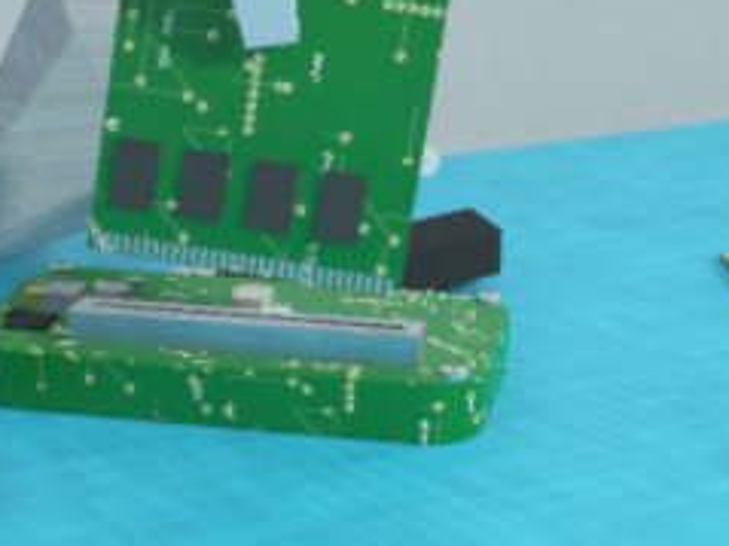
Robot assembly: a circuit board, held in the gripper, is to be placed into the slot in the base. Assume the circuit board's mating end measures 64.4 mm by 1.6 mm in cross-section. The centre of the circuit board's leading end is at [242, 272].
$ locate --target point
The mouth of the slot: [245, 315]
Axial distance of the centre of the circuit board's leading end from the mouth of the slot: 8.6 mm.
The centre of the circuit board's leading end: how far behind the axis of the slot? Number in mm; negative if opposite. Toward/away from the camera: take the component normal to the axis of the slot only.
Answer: 2
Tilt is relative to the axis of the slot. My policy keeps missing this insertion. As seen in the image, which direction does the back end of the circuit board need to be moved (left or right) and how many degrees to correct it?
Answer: Left, 8 degrees
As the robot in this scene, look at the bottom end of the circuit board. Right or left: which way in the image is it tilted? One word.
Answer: left
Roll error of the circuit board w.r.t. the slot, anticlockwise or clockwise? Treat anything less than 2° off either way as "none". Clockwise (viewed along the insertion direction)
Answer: anticlockwise
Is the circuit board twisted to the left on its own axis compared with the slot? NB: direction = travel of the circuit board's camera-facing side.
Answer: no
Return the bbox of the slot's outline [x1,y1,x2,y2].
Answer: [89, 301, 406, 329]
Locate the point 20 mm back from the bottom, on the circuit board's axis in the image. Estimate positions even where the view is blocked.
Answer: [256, 178]
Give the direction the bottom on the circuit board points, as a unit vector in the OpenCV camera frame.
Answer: [-0.14, 0.95, 0.28]
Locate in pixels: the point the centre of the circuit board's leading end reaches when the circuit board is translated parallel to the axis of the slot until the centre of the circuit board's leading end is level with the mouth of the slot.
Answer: [241, 312]
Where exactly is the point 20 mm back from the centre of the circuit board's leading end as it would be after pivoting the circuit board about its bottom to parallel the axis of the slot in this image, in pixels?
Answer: [243, 177]
